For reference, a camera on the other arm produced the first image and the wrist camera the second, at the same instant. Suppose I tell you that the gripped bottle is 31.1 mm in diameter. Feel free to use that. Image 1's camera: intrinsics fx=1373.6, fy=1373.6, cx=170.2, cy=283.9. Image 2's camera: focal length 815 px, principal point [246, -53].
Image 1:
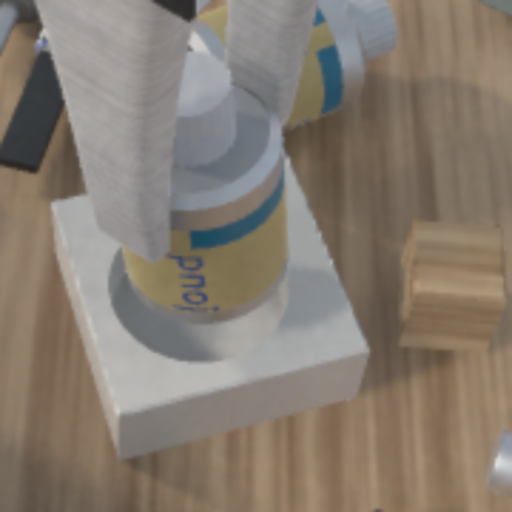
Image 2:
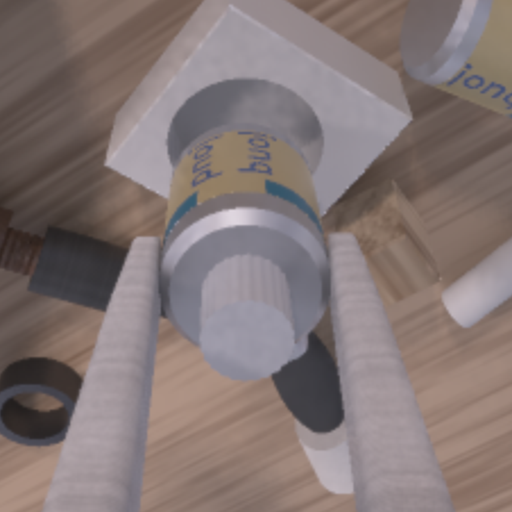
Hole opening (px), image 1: [198, 282]
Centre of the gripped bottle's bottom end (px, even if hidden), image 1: [207, 264]
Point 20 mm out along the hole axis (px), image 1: [202, 227]
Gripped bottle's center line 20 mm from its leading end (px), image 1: [199, 196]
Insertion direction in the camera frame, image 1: [-0.01, 0.52, 0.85]
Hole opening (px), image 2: [245, 145]
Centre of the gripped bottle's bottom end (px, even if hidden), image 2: [241, 183]
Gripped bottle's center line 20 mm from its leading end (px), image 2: [243, 237]
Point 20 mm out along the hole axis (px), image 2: [246, 205]
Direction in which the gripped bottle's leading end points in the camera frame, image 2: [-0.02, -0.25, 0.97]
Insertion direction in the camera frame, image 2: [-0.01, -0.40, 0.92]
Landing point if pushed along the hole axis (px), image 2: [241, 154]
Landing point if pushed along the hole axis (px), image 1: [206, 292]
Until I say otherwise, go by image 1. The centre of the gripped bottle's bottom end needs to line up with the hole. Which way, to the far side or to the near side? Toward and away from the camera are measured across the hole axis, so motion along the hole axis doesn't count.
Far side
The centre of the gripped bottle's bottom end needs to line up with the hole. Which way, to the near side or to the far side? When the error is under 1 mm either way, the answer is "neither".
Far side
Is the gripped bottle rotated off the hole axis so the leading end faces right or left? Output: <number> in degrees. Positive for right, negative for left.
+7.0
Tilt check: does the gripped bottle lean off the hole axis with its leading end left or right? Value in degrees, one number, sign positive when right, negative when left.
+7.0
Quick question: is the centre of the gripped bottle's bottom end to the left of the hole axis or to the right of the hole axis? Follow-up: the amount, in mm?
1.5 mm right
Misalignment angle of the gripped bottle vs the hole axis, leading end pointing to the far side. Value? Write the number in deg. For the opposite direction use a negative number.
-5.7
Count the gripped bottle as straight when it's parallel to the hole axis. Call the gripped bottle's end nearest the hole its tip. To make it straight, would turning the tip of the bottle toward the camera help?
No
